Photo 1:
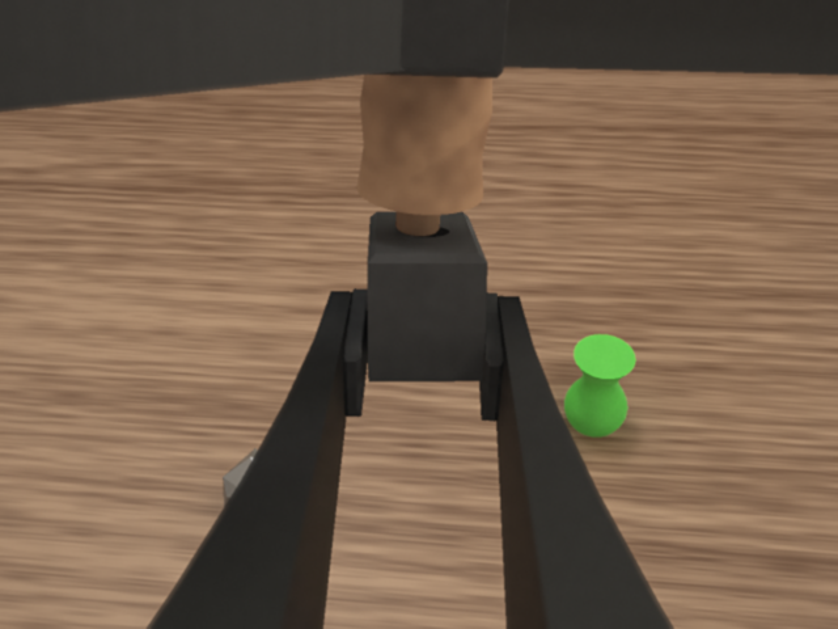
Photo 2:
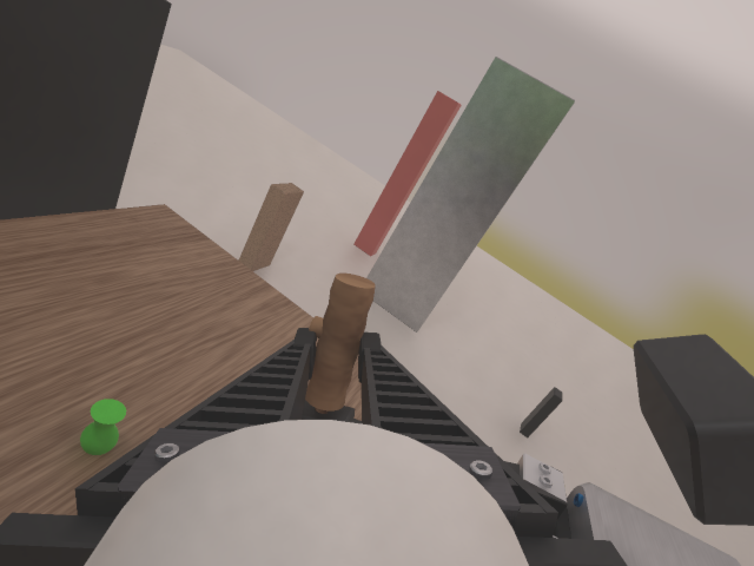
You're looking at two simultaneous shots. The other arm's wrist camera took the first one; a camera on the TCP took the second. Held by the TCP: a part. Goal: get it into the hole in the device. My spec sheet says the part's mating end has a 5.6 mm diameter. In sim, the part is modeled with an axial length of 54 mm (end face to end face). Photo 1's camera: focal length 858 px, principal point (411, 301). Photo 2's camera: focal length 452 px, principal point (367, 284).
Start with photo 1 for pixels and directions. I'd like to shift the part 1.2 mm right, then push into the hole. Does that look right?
No. Tilt the part's back end 3° left and 9° away from the camera, pivoting on its tip. Then make that move, and slide it straight in.
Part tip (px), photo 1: (417, 227)
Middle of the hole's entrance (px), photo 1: (426, 231)
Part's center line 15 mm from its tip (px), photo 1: (425, 112)
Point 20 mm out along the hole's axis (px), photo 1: (428, 71)
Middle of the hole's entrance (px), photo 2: (322, 409)
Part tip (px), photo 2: (321, 409)
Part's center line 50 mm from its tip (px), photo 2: (352, 290)
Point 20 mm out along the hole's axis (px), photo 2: (325, 363)
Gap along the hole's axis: 0.6 mm
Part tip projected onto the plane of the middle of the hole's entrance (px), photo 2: (321, 410)
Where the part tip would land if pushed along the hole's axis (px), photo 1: (417, 232)

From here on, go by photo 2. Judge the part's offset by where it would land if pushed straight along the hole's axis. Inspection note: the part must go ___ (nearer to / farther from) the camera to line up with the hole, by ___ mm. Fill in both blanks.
Farther from, 1.2 mm
